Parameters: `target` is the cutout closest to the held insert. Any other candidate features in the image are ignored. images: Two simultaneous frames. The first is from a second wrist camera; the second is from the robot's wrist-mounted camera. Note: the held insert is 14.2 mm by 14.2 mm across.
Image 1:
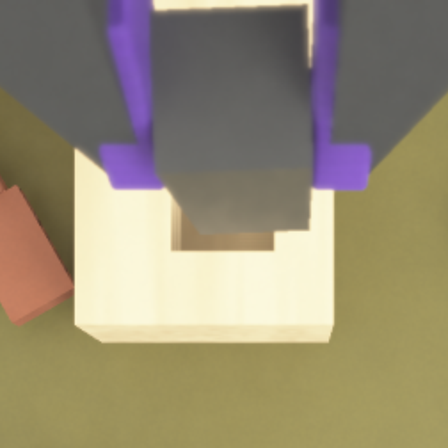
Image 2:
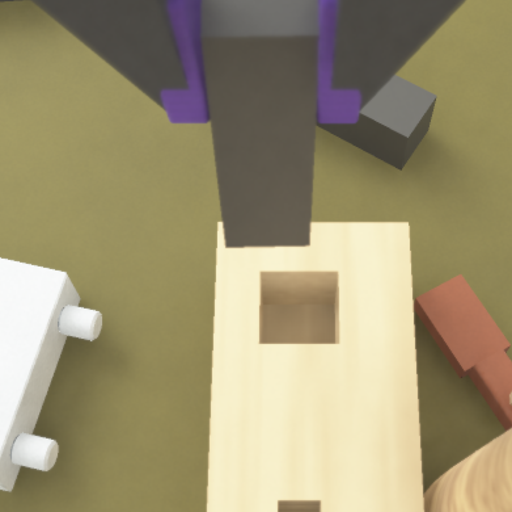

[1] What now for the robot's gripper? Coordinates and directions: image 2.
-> Swing the held insert's upper end 5 deg to the near side, pivoting on its tip. Shift the held insert 6 mm right and 4 mm to the near side. Then push it straight in.
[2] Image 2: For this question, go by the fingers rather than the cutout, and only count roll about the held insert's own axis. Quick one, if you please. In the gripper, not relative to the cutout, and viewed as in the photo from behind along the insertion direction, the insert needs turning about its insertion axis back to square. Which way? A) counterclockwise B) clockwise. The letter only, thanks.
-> B
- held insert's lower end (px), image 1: x=253, y=176
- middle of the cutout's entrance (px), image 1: x=222, y=199
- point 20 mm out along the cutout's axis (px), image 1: x=214, y=166
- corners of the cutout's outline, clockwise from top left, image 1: x=170, y=147, x=274, y=147, x=275, y=251, x=171, y=251
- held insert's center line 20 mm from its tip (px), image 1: x=245, y=147
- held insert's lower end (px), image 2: x=266, y=211
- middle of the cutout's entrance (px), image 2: x=299, y=306
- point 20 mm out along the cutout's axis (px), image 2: x=300, y=262
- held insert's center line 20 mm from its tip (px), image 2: x=264, y=135
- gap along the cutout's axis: 31 mm
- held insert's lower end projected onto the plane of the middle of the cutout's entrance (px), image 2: x=271, y=288
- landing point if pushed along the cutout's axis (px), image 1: x=260, y=226
